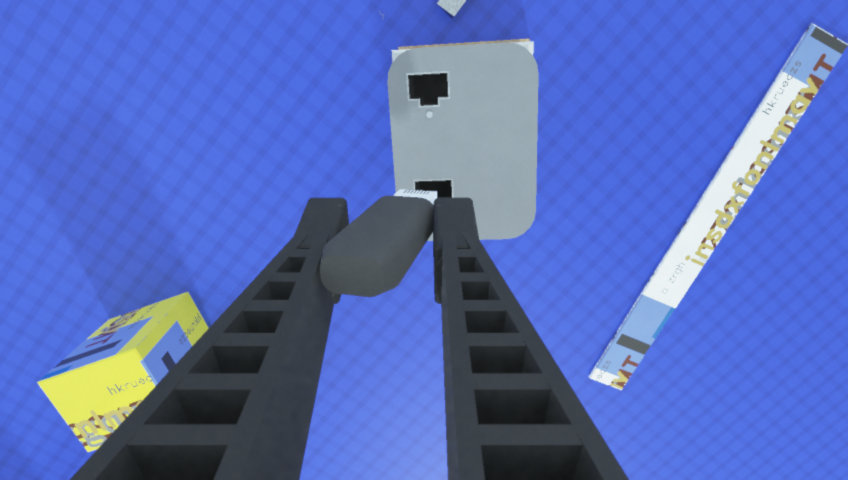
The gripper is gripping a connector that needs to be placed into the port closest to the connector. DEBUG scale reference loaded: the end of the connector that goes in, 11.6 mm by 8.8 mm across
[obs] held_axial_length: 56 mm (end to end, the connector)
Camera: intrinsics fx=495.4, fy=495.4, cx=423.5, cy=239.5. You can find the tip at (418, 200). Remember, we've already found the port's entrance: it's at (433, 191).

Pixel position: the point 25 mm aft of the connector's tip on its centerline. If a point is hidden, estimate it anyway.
(395, 227)
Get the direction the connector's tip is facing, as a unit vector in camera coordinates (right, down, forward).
[0.23, -0.34, 0.91]
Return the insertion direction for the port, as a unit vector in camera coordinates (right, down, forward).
[0.08, -0.33, 0.94]
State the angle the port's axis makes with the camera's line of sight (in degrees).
14 degrees
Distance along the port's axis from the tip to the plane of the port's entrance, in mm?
Hard to tell when looking along the axis: roughly 8 to 26 mm. A side view would help.
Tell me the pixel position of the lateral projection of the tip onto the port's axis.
(430, 202)
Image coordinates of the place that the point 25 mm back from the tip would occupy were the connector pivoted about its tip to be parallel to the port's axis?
(409, 225)
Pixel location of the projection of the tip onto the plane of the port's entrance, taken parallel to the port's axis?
(422, 189)
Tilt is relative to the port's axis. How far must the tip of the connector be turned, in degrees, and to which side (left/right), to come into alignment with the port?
9 degrees, left
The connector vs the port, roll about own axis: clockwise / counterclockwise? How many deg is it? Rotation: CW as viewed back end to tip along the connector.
Clockwise, 3 degrees
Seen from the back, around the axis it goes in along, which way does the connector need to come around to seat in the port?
Counterclockwise
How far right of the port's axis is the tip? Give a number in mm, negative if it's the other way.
-4
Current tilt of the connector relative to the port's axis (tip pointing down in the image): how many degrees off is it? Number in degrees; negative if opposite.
-2
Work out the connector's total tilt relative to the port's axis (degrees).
9 degrees
